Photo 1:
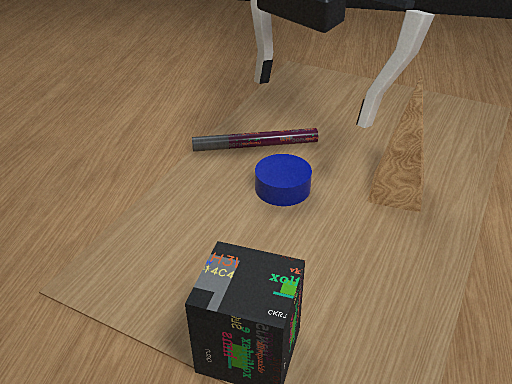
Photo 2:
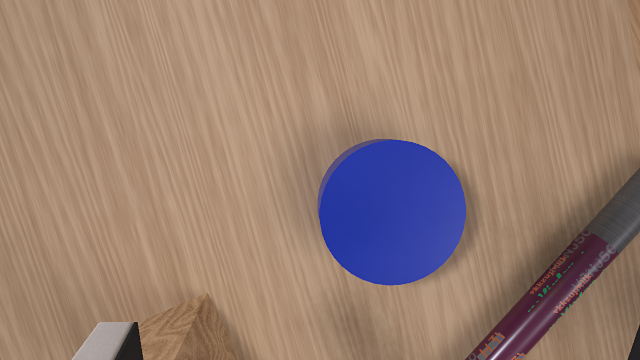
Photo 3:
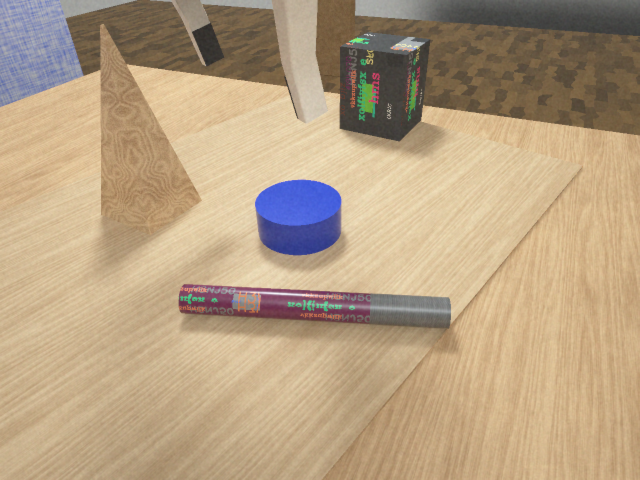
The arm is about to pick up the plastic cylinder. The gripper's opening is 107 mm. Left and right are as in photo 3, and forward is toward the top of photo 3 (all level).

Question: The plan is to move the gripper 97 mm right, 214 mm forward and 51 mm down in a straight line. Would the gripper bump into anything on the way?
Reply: Yes
